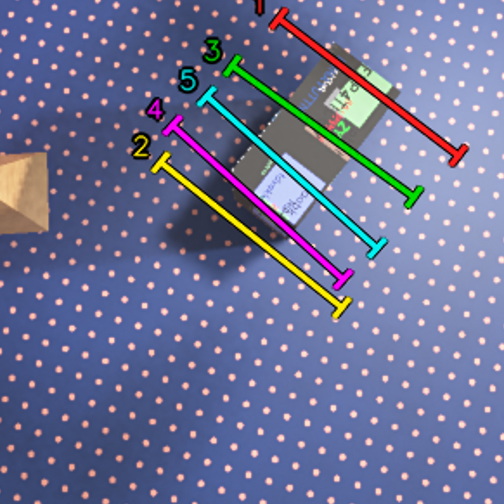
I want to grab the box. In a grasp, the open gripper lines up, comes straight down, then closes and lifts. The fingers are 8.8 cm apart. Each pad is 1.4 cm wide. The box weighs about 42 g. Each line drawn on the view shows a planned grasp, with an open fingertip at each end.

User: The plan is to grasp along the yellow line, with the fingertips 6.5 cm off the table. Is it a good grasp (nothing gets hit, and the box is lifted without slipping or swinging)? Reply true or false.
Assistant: false
